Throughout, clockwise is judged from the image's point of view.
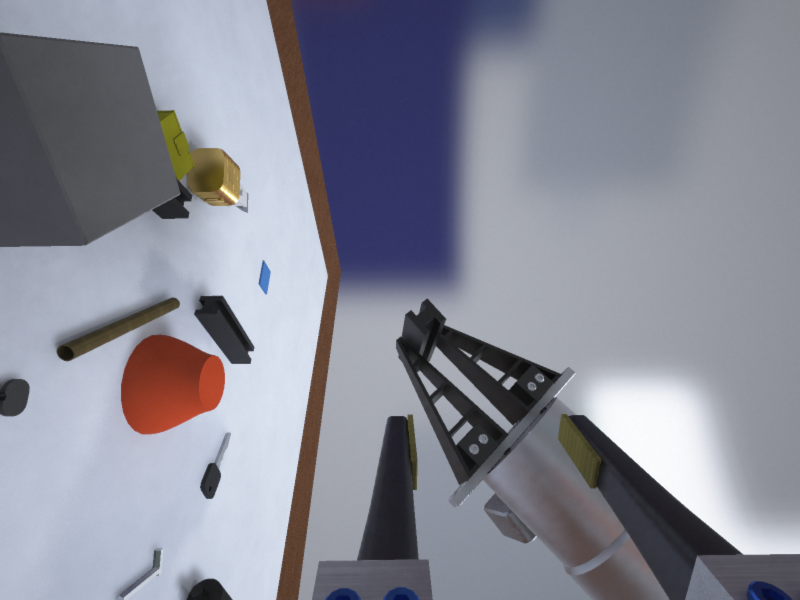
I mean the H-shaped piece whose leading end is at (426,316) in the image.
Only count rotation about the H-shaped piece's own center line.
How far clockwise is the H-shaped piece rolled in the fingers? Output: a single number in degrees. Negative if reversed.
4
